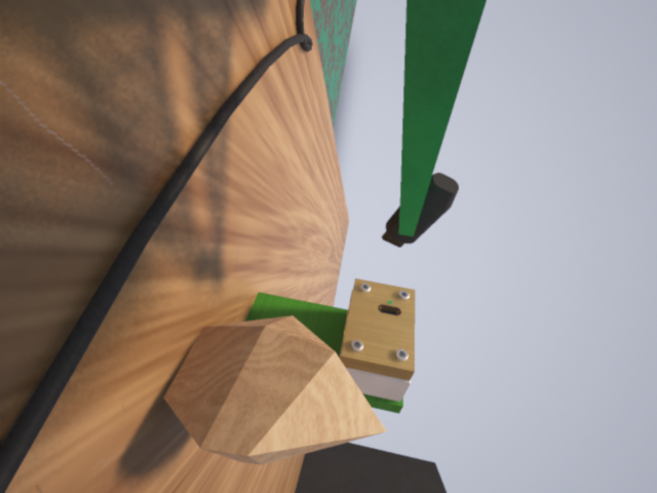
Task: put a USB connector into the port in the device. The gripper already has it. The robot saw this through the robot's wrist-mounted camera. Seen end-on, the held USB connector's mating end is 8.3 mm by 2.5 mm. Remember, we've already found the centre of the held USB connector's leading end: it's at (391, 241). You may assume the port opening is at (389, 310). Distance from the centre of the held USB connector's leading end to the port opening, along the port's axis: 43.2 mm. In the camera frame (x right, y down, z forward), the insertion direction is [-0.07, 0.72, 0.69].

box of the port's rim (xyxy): [379, 306, 399, 314]
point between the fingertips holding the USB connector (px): (409, 218)
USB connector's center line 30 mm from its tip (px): (437, 192)
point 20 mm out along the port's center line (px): (399, 281)
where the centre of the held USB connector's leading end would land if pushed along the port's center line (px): (372, 312)
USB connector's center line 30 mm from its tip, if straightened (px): (411, 168)
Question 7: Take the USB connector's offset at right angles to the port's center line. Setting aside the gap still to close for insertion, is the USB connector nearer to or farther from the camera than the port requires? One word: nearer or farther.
nearer
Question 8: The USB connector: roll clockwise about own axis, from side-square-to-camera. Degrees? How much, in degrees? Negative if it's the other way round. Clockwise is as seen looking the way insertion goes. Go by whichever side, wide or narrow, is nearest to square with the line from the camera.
-21.1
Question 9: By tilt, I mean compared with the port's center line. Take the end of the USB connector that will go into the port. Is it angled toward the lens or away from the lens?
Away from the lens
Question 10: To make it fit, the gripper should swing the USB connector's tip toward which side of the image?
Right
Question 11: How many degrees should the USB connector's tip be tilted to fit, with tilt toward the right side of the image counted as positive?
17.3°
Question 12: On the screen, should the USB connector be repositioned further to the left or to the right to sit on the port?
It should be repositioned further to the right.
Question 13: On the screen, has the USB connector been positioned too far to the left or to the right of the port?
It has been positioned too far to the left.
